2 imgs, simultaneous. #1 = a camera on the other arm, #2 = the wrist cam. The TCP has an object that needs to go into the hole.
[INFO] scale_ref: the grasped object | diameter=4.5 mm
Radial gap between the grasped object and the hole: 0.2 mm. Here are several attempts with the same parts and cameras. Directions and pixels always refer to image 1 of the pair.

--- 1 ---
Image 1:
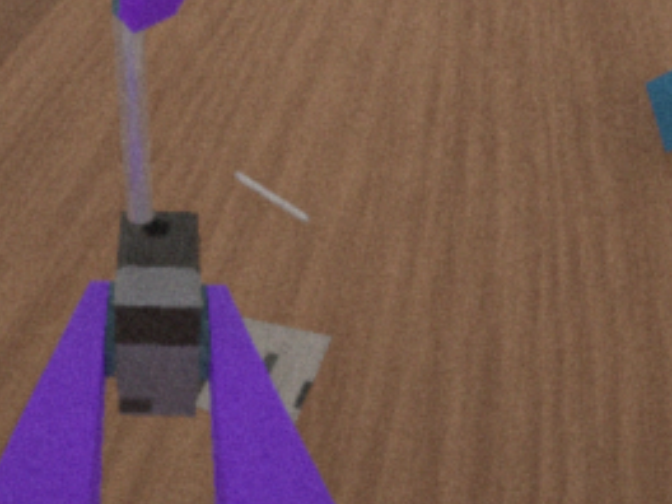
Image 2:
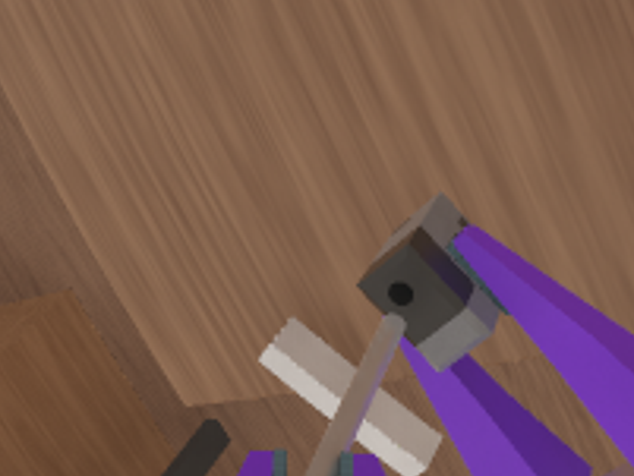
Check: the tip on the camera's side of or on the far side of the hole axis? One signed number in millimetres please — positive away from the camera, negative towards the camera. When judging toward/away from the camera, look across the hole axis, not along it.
-2.5

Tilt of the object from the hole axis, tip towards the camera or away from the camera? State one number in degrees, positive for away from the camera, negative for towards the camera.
3

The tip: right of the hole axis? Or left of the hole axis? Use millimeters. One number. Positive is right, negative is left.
-2.7

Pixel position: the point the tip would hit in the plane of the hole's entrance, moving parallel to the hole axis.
[140, 237]

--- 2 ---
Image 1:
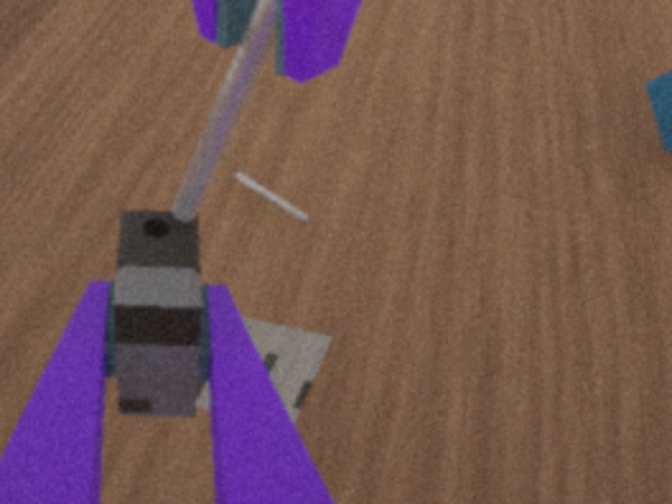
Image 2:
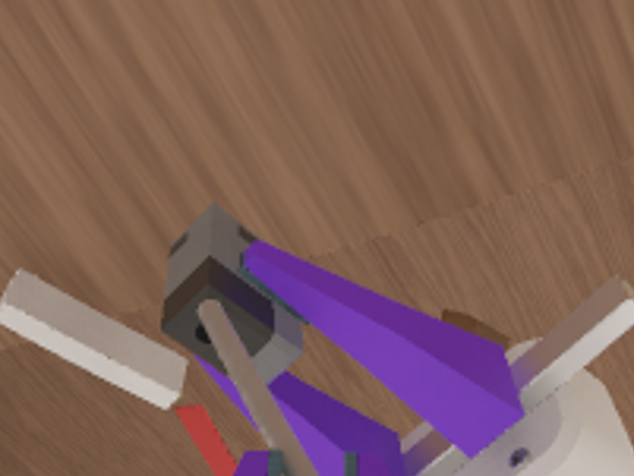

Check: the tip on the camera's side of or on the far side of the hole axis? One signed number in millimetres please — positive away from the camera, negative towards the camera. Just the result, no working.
3.8

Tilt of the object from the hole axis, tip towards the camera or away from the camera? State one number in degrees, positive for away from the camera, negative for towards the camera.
15

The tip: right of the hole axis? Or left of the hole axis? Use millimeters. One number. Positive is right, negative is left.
4.6

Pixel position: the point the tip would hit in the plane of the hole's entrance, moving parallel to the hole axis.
[183, 215]

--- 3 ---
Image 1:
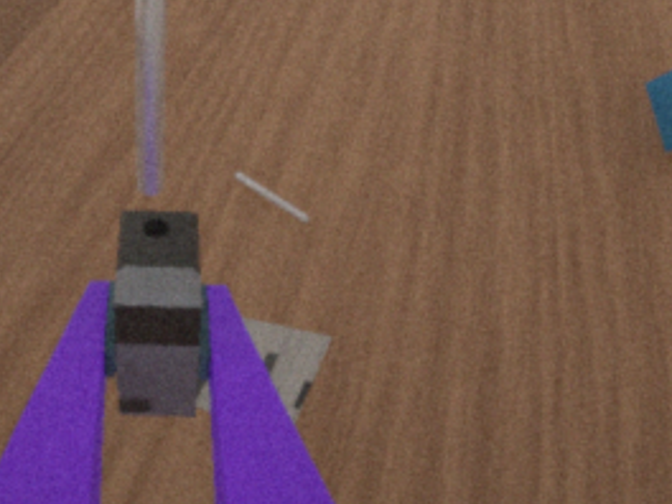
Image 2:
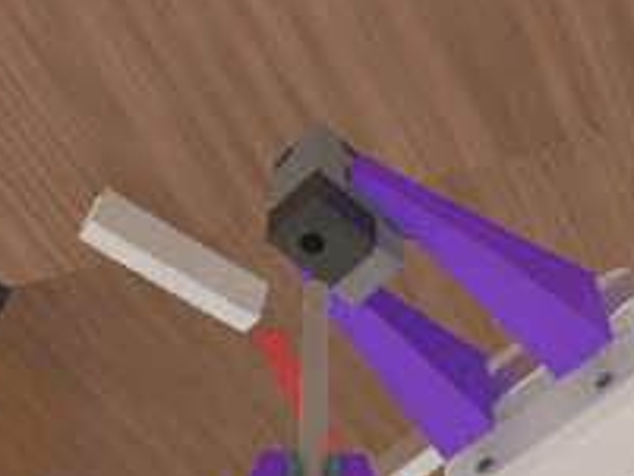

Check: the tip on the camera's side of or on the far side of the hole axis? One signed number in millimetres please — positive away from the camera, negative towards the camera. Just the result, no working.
-2.3

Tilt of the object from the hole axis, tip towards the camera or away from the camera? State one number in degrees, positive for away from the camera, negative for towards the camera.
1

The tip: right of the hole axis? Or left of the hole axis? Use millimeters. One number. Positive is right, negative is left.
-1.1

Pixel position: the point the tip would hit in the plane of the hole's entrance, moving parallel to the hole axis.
[150, 237]

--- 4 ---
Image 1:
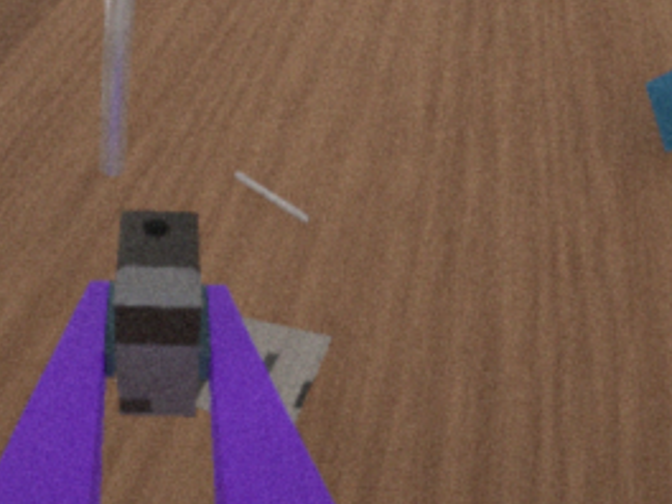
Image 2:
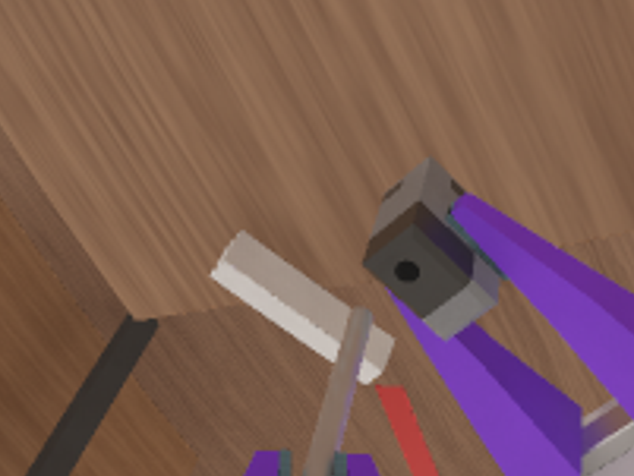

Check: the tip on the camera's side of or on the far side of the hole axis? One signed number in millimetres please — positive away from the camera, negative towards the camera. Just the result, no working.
2.7

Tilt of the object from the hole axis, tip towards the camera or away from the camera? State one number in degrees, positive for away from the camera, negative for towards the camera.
-1

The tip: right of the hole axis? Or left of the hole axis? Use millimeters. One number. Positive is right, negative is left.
-7.5

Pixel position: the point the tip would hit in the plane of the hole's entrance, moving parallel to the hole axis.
[113, 217]

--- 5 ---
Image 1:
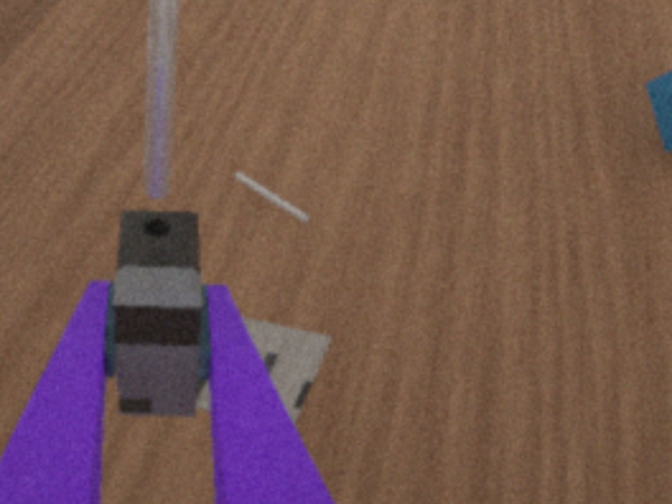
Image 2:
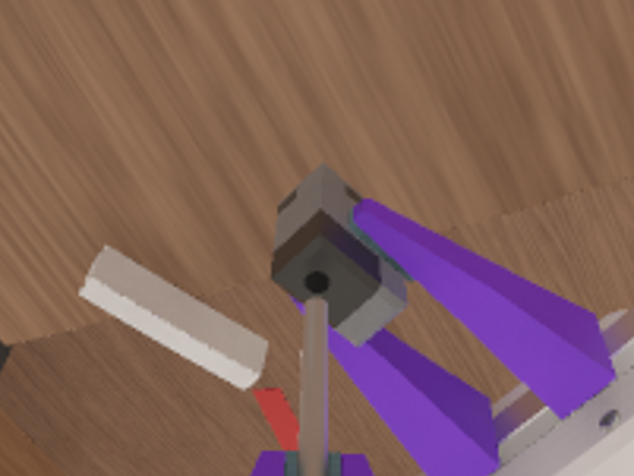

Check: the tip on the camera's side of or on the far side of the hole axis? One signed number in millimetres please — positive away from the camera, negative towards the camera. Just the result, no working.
0.0

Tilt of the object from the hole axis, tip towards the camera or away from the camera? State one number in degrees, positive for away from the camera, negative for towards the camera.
0

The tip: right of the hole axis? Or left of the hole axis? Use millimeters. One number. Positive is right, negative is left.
0.0

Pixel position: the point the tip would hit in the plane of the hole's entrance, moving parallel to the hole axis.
[156, 228]

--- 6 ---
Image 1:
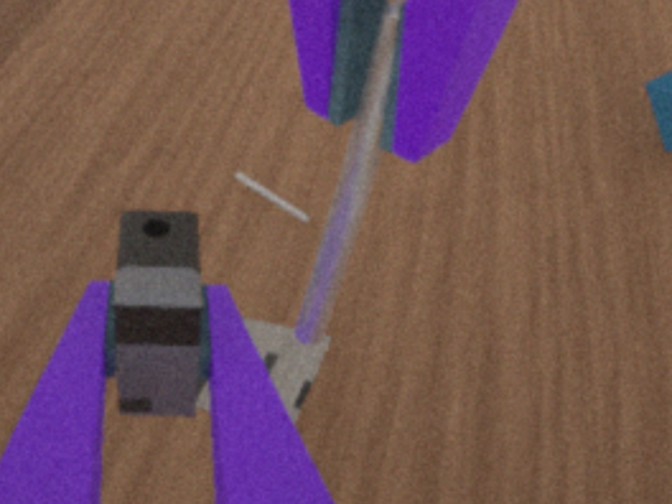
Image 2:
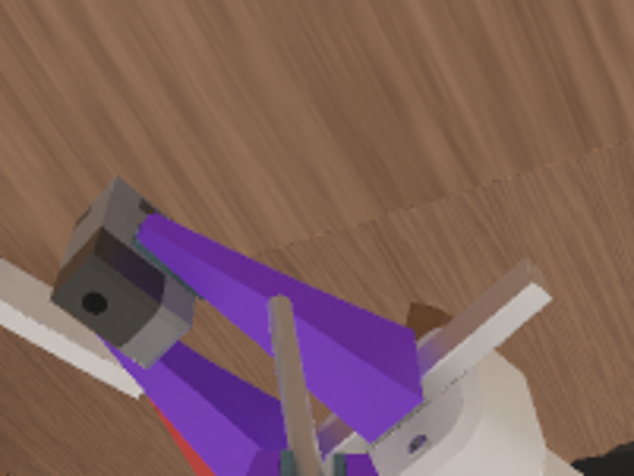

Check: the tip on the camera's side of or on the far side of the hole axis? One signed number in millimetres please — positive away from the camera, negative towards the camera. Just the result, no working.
-21.7

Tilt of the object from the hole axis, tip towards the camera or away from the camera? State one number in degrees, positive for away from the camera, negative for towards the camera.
4

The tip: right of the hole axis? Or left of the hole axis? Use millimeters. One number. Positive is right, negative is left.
25.9

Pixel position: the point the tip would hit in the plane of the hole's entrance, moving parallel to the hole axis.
[308, 336]
